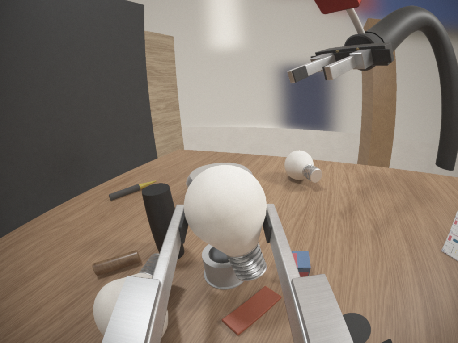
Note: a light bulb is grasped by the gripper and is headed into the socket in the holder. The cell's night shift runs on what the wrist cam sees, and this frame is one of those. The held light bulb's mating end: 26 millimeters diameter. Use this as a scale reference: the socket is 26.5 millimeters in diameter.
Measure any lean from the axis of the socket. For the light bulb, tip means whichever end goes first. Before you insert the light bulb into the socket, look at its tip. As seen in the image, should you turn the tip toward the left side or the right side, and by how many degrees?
The left side, 16.2 degrees
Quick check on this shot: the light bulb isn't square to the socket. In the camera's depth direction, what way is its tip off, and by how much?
Toward the camera, 11.8°
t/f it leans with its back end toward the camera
false
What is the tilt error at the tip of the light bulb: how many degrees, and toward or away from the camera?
11.8° toward the camera
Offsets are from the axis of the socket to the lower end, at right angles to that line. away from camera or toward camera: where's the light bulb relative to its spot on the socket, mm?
toward camera, 28.7 mm
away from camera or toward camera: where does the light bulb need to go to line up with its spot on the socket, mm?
away from camera, 28.7 mm
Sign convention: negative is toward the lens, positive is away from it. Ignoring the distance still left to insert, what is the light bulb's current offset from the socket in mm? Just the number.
-28.7
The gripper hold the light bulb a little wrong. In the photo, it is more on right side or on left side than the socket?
Right side
